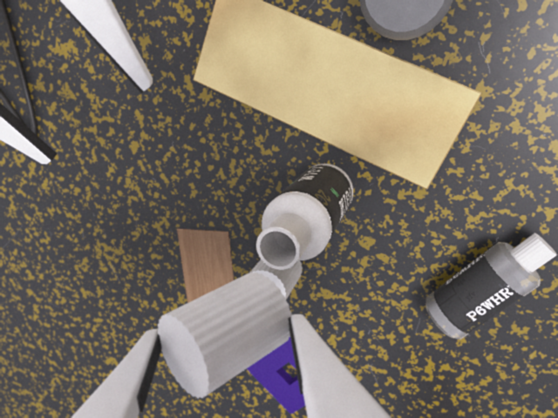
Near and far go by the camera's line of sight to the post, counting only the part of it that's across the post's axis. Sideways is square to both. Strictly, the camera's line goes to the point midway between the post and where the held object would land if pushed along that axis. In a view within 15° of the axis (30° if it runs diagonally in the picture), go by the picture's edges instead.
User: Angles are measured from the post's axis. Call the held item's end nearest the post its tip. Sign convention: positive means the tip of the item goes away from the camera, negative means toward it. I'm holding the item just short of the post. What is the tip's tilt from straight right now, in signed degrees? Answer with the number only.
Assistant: -17

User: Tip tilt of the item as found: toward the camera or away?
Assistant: As found, the tip is tilted 17° toward the camera.

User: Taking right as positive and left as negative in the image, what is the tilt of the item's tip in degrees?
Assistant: 21°

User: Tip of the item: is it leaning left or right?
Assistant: Right.

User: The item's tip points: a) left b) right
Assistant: b

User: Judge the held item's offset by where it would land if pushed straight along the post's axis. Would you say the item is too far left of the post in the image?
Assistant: No

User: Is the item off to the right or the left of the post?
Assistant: It's off to the right.

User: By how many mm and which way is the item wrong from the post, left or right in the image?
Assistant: 8.3 mm right

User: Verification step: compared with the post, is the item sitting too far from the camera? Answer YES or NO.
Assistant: YES

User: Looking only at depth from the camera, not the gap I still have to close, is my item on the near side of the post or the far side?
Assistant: It's on the far side.
